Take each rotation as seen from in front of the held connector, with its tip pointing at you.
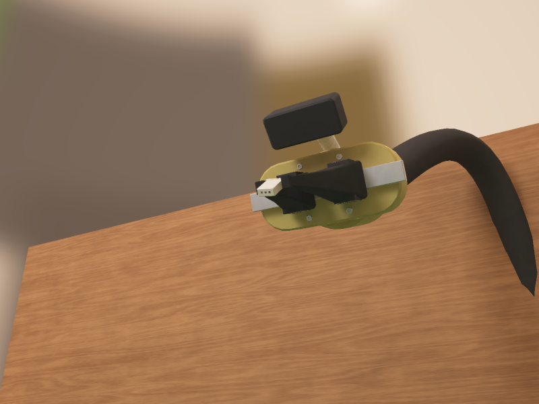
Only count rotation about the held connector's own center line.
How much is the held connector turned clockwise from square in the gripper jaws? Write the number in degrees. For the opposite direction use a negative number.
9
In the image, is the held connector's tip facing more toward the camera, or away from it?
toward
